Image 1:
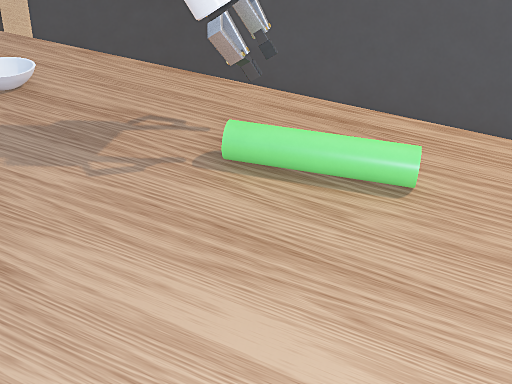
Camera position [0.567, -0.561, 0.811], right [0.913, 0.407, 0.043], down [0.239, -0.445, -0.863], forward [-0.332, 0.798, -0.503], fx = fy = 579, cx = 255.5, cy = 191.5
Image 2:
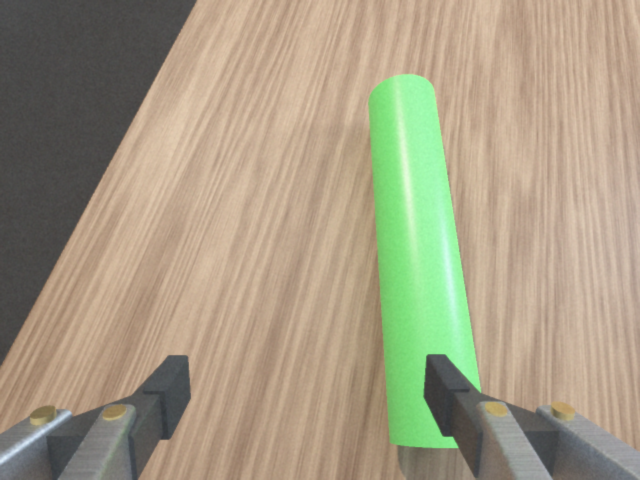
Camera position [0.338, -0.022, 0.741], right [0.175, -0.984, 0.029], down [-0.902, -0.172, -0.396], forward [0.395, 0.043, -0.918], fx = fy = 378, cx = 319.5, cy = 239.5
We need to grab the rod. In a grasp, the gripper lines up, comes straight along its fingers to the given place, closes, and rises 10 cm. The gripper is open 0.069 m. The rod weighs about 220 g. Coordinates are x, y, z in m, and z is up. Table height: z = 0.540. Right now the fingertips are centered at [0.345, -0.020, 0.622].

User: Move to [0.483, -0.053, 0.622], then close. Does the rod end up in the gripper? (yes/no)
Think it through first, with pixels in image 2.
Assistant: Open fingertips: [362, 59] and [519, 62]
Their height above the table: 0.082 m
Way in: clear.
Between the pads: nothing. They close 0.047 m short of it.
Answer: no

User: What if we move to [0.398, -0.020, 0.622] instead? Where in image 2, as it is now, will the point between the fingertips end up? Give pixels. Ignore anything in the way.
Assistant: [336, 218]

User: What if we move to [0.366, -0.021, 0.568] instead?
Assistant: [318, 336]

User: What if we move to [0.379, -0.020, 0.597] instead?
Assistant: [322, 291]

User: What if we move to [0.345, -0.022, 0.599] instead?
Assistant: [312, 381]
